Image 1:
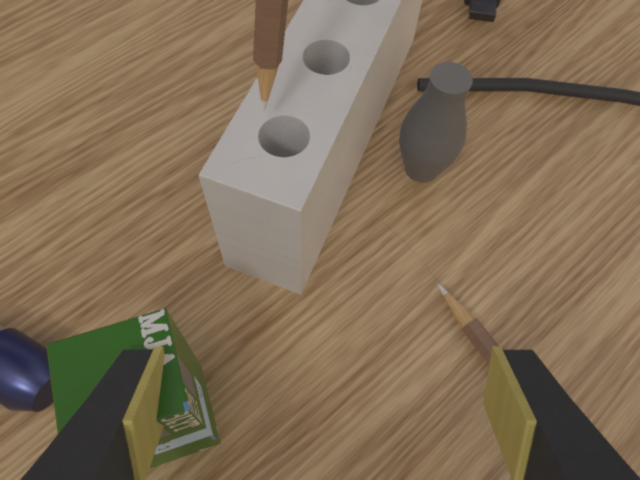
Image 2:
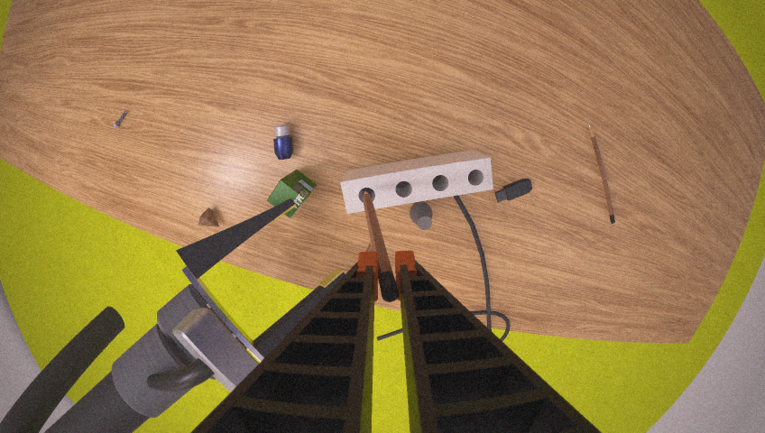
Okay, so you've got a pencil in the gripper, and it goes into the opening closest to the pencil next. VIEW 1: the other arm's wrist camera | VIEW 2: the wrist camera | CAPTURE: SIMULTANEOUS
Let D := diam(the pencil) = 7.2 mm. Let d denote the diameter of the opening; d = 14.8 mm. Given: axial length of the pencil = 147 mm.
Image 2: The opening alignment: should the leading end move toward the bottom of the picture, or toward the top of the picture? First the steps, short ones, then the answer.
Leading end at [365, 191], opening at [366, 195]
Gap along the axis ≈ 8.1 mm
Pushed straight in, it lands at [365, 189]
Its miss has a component of 6.4 px toward the top of the picture
Scale that way ≈ 1.1 px/mm
Offset = 6.4 / 1.1 = 5.8 mm
Final answer: Down
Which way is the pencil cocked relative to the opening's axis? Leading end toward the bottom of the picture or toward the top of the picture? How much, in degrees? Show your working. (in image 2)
Leading end at [365, 191]
50 mm back along its center line: [370, 212]
If it were straight, that would be at [361, 208]
The difference has a component of 3.8 px toward the bottom of the picture
At about 1.37 px/mm, that's 3.8 / 1.37 = 2.8 mm
Its tail end leans asin(2.8 / 50) = 3° that way, so its leading end points toward the top of the picture
Final answer: Up, 3°
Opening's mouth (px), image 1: [284, 136]
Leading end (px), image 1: [263, 110]
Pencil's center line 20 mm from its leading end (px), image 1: [268, 50]
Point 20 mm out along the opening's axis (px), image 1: [281, 86]
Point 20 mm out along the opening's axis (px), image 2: [365, 201]
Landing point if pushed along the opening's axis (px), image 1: [265, 129]
